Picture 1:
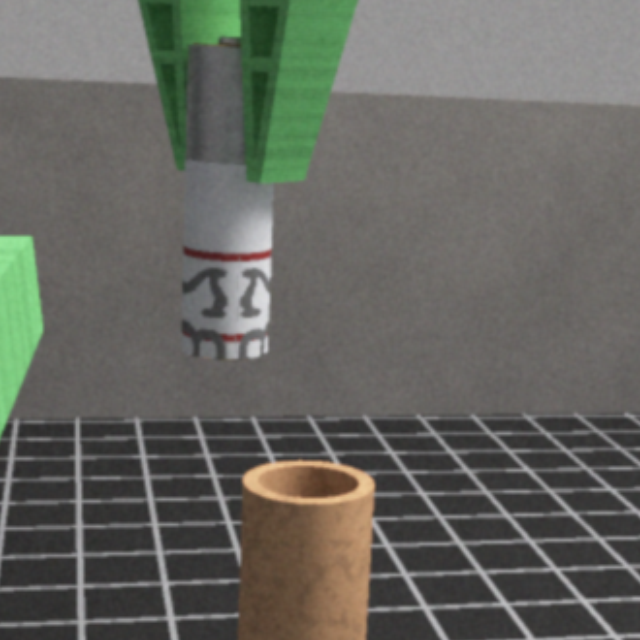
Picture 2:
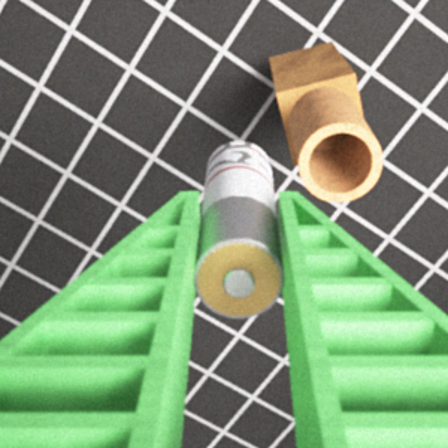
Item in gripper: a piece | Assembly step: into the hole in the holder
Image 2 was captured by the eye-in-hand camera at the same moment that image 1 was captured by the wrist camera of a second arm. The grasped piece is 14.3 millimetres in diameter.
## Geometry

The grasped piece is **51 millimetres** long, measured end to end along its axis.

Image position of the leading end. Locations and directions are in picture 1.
(224,351)

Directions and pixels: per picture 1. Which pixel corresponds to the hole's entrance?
(308,481)

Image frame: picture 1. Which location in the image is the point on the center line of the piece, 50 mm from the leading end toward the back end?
(233,45)

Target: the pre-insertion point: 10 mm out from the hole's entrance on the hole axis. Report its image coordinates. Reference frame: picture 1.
(311,419)

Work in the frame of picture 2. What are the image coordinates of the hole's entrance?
(340,163)

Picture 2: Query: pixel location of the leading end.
(238,171)

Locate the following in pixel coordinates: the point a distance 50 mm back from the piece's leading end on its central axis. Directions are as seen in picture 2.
(238,281)

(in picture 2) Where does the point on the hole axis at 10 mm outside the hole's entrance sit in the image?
(346,178)

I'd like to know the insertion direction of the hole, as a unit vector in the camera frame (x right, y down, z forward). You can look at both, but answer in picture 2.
[0.00, -0.43, 0.90]

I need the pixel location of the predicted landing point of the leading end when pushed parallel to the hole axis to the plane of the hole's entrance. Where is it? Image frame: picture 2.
(238,150)

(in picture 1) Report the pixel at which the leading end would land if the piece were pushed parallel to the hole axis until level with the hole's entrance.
(221,439)

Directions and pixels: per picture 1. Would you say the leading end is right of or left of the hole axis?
Left

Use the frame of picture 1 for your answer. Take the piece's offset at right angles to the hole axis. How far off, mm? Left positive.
14.3 mm

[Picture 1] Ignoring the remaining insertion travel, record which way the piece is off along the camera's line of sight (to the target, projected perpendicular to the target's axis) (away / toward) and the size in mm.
Away, 20.6 mm

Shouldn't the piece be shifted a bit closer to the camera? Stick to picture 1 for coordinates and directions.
Yes
